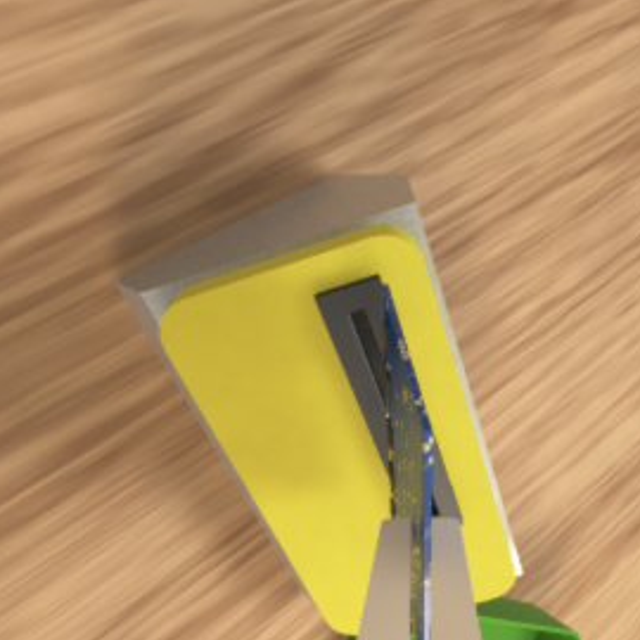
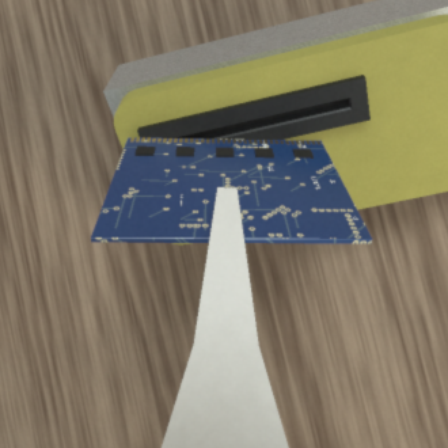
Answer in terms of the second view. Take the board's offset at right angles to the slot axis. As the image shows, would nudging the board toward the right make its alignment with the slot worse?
No

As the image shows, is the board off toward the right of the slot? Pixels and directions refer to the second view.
No

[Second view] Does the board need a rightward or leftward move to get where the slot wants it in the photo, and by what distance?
Rightward, 11.1 mm

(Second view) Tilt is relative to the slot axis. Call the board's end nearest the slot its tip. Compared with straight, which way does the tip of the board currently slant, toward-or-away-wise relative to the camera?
Away from the camera

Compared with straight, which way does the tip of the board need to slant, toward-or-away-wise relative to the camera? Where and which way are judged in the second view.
Toward the camera

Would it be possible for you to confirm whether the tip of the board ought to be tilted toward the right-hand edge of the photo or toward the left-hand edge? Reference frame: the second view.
It ought to be tilted toward the right-hand edge.

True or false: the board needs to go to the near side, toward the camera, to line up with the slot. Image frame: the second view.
True

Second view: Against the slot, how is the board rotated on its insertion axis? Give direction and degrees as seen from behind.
Clockwise 16.2°

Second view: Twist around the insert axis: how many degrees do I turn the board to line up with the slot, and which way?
16.2°, counterclockwise

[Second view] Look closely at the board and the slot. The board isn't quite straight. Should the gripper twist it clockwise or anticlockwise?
anticlockwise
